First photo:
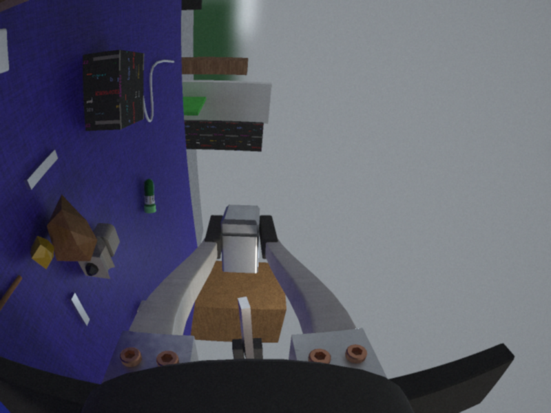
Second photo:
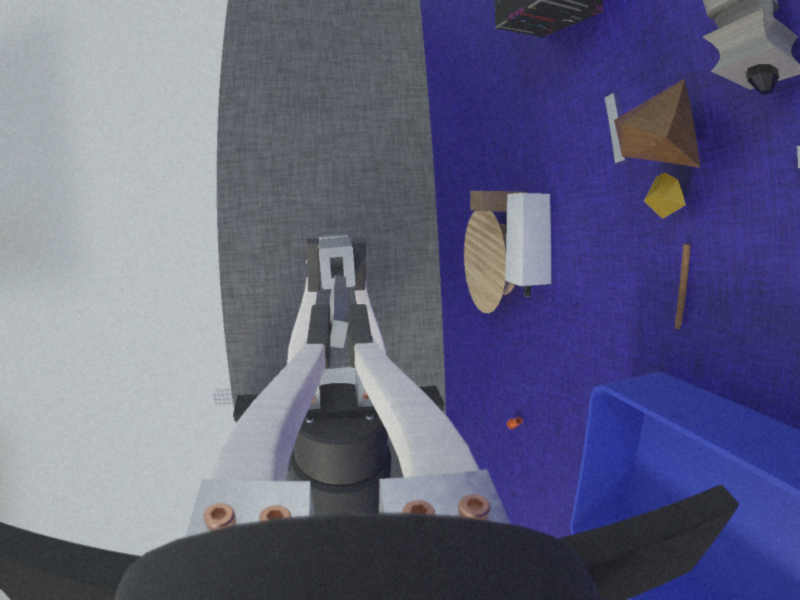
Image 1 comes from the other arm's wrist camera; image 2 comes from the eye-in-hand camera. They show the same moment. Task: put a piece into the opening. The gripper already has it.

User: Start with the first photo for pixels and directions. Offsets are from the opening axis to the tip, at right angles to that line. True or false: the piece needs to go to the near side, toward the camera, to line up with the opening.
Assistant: True
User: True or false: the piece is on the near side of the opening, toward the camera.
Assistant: False
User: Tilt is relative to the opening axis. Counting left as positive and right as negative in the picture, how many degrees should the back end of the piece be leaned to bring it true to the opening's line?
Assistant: 3°
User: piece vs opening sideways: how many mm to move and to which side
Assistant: 1 mm, left
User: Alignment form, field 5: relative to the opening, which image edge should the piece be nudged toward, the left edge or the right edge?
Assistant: Left edge
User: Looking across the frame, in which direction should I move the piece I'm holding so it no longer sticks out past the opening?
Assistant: To the left.
